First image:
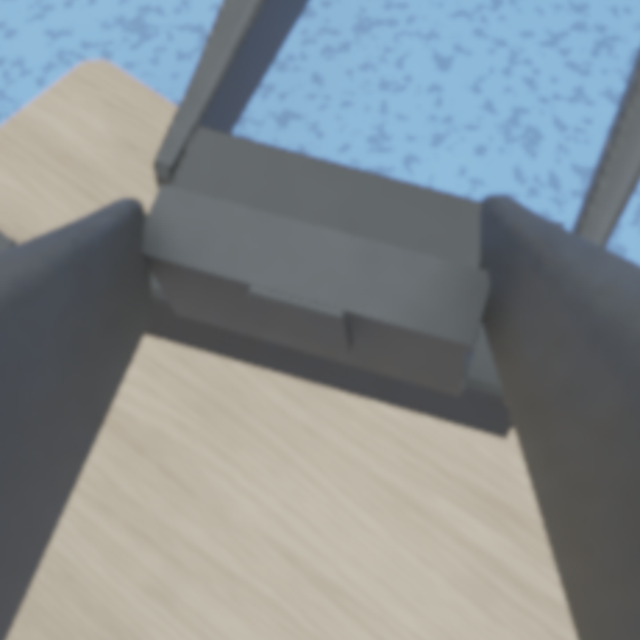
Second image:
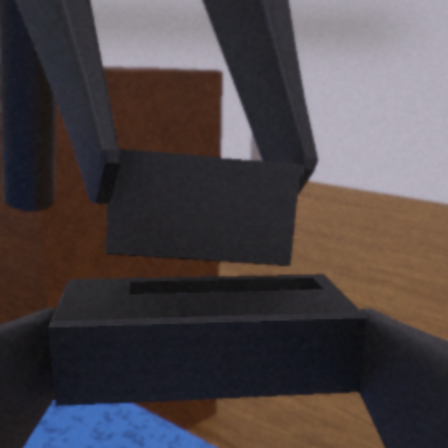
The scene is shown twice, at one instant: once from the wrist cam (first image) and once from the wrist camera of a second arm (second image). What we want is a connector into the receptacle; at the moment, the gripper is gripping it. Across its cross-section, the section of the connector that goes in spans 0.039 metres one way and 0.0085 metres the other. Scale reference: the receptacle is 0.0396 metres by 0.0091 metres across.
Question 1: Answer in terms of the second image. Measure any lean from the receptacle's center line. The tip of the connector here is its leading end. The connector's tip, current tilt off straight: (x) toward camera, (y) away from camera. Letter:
x

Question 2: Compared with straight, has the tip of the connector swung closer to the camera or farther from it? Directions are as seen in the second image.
closer

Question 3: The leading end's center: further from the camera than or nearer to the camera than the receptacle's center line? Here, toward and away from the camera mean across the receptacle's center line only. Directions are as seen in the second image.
further

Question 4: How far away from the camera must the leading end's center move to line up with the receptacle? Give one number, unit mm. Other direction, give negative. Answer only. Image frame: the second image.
-7

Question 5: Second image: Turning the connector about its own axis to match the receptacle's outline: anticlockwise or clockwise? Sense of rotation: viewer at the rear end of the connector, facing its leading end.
anticlockwise

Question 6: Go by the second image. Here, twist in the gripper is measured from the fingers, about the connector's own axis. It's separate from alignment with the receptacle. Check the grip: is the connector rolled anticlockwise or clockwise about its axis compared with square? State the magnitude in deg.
clockwise, 18°

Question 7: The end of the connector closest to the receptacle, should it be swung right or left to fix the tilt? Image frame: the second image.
It should be swung right.
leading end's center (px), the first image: (325, 325)
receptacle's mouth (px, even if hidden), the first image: (306, 278)
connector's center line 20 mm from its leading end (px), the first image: (311, 265)
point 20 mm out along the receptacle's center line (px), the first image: (308, 204)
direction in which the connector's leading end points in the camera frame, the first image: [0.05, 0.43, 0.90]
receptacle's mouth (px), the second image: (225, 285)
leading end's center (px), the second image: (198, 258)
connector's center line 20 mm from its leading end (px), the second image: (205, 162)
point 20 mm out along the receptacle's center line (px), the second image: (226, 187)
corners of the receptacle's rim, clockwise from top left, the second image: (130, 281), (313, 277), (324, 289), (128, 294)
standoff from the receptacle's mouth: 4 mm
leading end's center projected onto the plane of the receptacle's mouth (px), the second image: (198, 276)
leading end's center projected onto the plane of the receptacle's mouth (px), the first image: (324, 338)

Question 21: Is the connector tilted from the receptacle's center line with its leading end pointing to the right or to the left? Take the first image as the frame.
right

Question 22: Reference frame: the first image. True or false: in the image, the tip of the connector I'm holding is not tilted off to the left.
True
